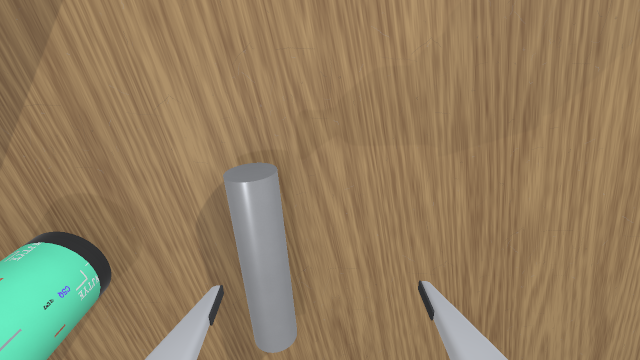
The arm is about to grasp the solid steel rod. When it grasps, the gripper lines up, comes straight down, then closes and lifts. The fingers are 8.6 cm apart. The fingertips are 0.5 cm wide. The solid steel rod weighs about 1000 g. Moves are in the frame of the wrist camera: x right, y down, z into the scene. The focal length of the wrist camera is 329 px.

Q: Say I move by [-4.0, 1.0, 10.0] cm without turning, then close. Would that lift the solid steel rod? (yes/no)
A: yes

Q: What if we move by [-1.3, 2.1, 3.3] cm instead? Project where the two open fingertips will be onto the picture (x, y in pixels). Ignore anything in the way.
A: [218, 306] and [376, 303]

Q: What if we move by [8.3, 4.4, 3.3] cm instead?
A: [395, 349] and [553, 346]

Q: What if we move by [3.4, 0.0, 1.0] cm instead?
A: [301, 282] and [484, 278]

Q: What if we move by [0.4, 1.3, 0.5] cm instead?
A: [236, 314] and [424, 310]

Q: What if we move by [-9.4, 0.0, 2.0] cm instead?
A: [48, 275] and [220, 271]

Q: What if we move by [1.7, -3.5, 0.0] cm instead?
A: [262, 210] and [456, 206]

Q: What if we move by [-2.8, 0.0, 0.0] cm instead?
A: [160, 289] and [355, 284]
